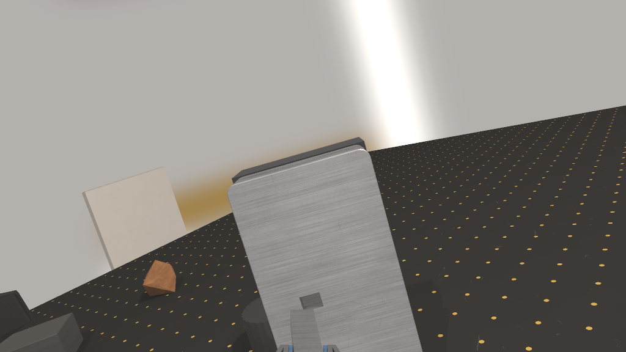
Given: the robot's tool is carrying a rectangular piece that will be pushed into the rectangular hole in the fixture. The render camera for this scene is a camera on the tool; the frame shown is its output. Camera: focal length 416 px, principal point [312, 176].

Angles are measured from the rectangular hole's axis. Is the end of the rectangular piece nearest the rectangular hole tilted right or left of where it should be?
left

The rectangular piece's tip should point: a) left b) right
b

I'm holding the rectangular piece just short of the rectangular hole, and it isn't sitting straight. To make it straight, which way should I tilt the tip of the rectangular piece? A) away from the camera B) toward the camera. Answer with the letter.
B

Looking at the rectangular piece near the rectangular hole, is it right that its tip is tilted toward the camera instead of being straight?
No

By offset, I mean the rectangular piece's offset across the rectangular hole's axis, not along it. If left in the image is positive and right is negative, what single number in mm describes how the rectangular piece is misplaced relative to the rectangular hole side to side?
+3.8 mm

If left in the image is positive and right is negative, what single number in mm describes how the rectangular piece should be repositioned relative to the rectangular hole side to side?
-3.8 mm

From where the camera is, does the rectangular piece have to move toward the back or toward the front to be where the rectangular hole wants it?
back

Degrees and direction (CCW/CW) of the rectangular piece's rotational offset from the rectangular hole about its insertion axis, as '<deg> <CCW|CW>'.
16 CW

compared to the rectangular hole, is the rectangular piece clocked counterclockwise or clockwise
clockwise

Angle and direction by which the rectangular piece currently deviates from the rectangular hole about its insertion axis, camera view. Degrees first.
16° clockwise
